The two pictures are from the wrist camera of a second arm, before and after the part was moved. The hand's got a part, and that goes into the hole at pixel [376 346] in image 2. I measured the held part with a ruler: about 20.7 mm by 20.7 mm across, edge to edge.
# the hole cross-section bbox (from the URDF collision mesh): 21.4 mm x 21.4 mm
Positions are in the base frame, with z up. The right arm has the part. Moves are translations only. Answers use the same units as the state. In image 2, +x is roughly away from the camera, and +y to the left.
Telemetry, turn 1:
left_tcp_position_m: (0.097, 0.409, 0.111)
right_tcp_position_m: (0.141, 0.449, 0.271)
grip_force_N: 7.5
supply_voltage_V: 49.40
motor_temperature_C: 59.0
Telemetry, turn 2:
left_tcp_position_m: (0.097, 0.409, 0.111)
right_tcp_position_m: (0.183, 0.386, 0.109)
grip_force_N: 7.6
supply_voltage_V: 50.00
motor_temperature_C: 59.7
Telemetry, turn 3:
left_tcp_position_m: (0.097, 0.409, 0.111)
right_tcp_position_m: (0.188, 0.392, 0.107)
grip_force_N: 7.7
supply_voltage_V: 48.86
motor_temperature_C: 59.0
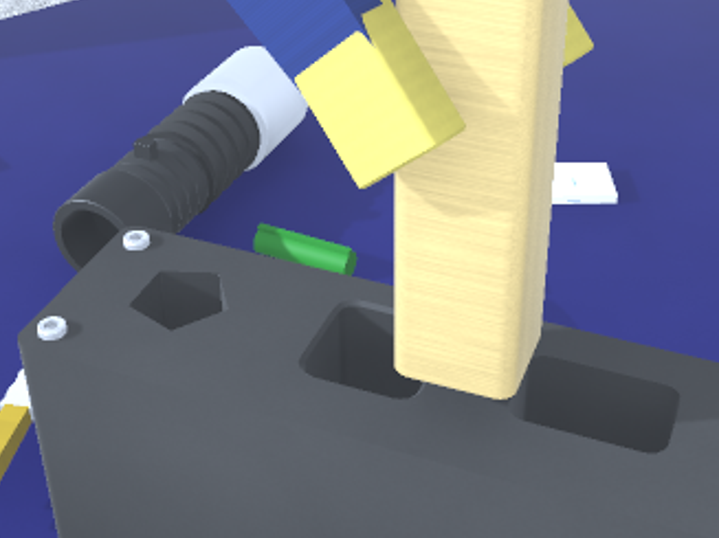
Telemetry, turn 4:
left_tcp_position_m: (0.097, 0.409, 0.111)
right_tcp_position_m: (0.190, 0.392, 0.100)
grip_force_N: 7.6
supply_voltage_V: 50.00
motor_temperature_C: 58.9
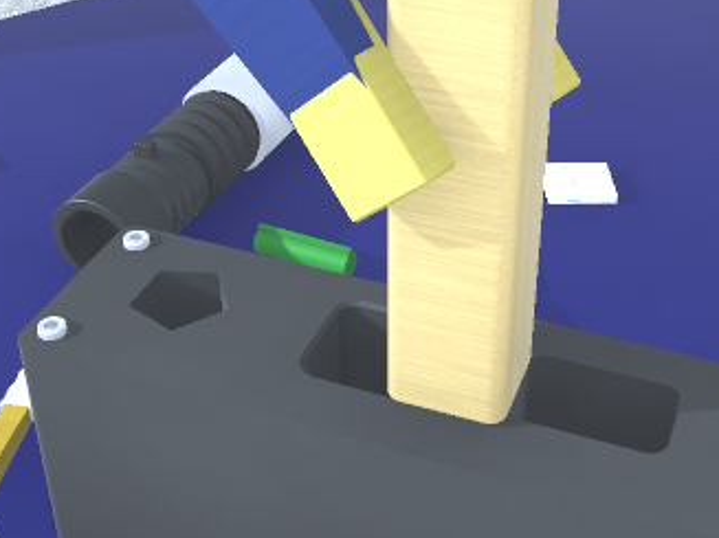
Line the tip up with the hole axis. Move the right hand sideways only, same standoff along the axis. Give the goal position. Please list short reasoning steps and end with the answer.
Now at (0.190, 0.392, 0.100)
Move by (0.010, 0.014, 0.000)
x: 0.190 + 0.010 = 0.200
y: 0.392 + 0.014 = 0.406
z: 0.100 + 0.000 = 0.100
Final answer: (0.200, 0.406, 0.100)
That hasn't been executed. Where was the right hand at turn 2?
(0.183, 0.386, 0.109)
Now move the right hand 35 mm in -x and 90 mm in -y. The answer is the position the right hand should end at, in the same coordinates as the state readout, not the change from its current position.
(0.155, 0.302, 0.100)
